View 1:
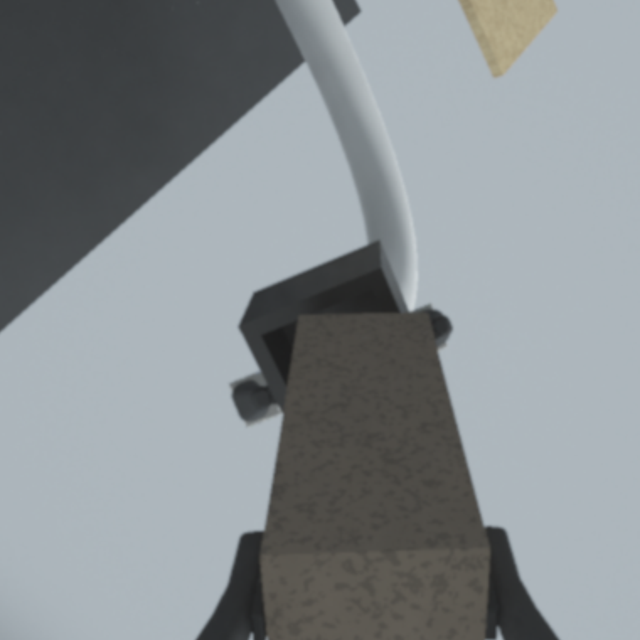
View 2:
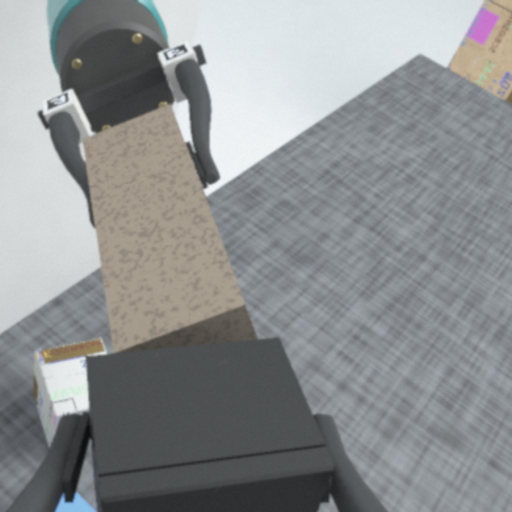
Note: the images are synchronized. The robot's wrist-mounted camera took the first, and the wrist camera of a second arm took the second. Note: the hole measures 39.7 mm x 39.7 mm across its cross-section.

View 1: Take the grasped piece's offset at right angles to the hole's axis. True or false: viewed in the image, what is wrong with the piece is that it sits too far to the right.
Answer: True

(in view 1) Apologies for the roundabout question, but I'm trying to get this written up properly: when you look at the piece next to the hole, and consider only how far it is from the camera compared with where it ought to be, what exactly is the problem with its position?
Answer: It's too close to the camera

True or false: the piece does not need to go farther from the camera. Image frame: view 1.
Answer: False

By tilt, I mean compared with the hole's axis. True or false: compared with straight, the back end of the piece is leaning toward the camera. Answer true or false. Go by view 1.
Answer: false

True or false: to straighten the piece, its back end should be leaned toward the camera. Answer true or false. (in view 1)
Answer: true

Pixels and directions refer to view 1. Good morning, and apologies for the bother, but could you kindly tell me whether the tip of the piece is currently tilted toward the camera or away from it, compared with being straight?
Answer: Toward

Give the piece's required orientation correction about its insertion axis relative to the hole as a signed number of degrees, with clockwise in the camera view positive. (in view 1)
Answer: -22°

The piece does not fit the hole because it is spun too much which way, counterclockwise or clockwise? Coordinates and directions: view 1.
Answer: clockwise

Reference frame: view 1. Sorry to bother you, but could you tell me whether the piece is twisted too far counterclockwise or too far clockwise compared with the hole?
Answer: Clockwise
